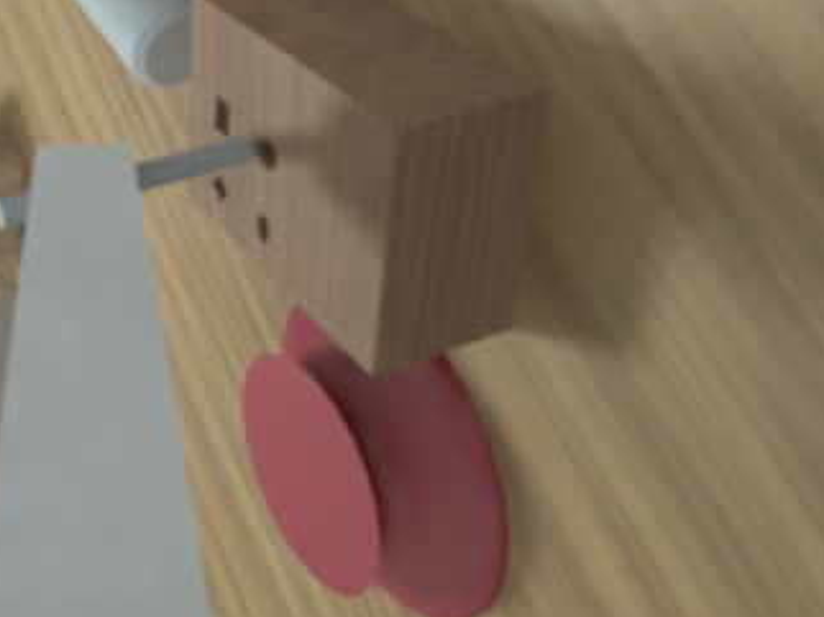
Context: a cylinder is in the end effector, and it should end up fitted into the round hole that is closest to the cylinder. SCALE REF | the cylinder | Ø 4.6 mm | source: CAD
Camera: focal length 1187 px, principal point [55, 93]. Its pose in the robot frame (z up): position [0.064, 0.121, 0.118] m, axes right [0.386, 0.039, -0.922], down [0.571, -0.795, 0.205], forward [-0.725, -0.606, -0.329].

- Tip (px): [246, 148]
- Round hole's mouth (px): [266, 153]
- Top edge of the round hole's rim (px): [262, 138]
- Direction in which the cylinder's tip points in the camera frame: [0.93, -0.22, 0.30]
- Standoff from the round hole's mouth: 1.4 mm
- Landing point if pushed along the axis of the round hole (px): [253, 147]

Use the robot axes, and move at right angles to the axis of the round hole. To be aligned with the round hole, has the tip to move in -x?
No

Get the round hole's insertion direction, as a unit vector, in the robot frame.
[0.00, 0.00, -1.00]

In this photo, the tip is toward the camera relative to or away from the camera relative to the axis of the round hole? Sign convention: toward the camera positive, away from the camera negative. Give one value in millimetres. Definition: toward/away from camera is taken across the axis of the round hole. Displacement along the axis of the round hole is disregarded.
-3.6

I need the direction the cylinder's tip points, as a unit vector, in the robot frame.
[0.02, 0.03, -1.00]

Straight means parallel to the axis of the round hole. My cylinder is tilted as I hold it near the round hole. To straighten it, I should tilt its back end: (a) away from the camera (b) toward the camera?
b

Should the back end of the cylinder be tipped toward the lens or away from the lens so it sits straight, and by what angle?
Toward the lens, 1.9°

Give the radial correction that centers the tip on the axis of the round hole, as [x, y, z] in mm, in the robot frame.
[3.6, 1.5, 0.0]
